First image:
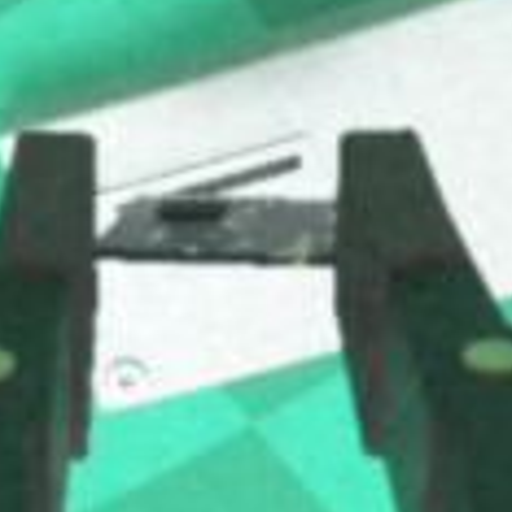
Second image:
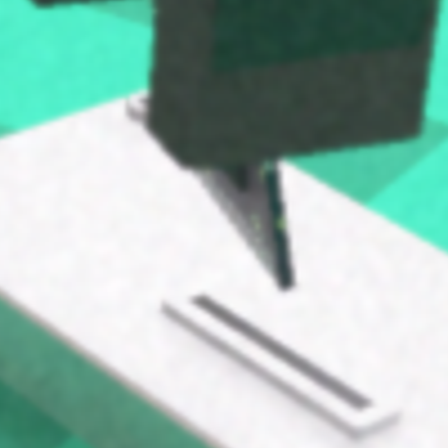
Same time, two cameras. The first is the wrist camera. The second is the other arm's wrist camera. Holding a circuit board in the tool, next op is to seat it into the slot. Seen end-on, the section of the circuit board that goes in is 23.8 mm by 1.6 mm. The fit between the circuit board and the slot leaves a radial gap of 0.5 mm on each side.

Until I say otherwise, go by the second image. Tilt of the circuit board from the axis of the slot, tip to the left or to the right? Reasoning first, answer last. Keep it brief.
Tip at (235, 219)
10 mm back along its center line: (222, 141)
If it were straight, that would be at (244, 128)
The difference has a component of 19.8 px to the left
At about 10.69 px/mm, that's 19.8 / 10.69 = 1.9 mm
Its back end leans asin(1.9 / 10) = 11° that way, so its tip points to the right
So: Right

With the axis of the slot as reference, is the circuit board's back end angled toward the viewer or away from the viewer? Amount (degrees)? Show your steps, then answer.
If it were straight, the circuit board would be seen about 61° from end-on
It's seen about 48° from end-on
Its back end leans 61 - 48 = 13° toward the viewer, so its tip points away from the viewer
So: 13 deg toward

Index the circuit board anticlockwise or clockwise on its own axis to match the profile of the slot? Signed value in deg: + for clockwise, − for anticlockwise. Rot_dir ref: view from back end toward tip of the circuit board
-18

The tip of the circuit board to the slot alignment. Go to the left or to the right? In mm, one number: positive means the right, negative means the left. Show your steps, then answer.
Tip at (235, 219), slot at (278, 349)
Gap along the axis ≈ 14.1 mm
Pushed straight in, it lands at (222, 341)
Its miss has a component of 56.2 px to the left
Scale that way ≈ 10.17 px/mm
Offset = 56.2 / 10.17 = 5.5 mm
So: 5.5
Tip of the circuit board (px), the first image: (237, 201)
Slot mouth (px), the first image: (209, 188)
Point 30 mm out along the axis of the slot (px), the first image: (216, 297)
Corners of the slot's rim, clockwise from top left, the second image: (183, 299), (203, 291), (378, 404), (358, 412)
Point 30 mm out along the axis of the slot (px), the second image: (309, 79)
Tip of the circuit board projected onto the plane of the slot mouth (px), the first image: (232, 155)

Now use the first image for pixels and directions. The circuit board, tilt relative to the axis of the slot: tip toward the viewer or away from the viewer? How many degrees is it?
17 deg away

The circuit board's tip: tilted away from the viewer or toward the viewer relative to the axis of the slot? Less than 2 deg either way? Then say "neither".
Away
